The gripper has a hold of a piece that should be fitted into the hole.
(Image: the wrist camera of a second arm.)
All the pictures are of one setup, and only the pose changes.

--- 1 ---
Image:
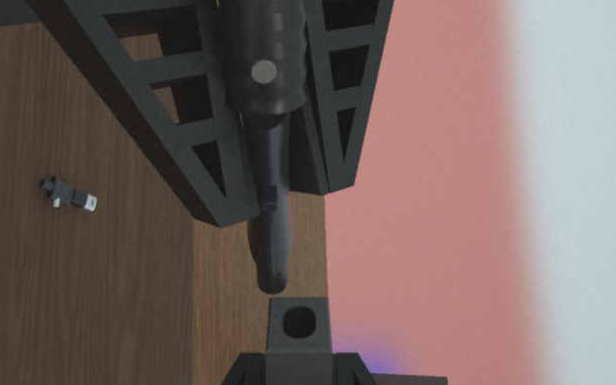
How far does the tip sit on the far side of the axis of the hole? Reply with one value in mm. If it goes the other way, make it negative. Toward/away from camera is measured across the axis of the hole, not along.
0.1
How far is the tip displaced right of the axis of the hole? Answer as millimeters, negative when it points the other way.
-4.1
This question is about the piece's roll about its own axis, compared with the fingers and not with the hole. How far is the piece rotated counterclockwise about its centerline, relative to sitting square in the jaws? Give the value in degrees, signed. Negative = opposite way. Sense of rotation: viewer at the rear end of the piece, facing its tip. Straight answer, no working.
-27

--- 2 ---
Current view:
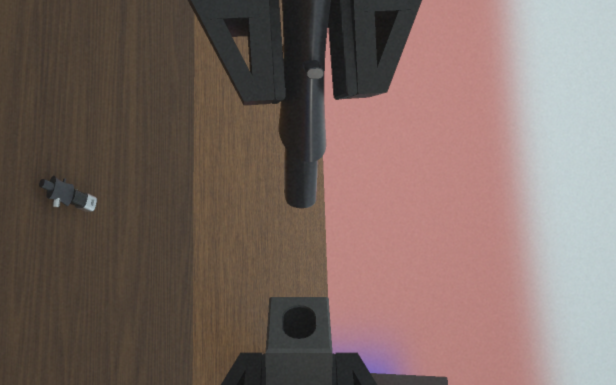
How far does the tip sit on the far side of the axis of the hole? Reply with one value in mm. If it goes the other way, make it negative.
3.7
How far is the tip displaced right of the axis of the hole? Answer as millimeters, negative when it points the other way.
0.2
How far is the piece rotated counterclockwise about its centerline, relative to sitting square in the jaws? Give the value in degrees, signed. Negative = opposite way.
0

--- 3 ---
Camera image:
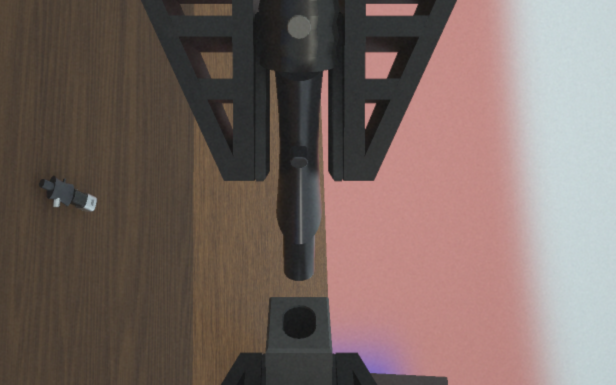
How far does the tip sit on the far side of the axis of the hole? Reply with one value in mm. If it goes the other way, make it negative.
0.0
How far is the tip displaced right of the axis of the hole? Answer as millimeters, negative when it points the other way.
0.0
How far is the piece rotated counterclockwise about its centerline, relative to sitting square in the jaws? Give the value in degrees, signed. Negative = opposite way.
0

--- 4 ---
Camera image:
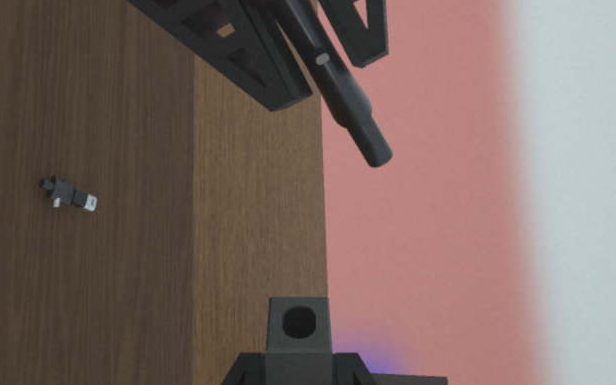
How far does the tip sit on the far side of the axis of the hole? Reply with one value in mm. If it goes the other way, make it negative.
15.9
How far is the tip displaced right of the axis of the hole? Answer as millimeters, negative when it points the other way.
12.4
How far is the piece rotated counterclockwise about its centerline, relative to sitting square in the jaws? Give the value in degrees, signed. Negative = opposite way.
8
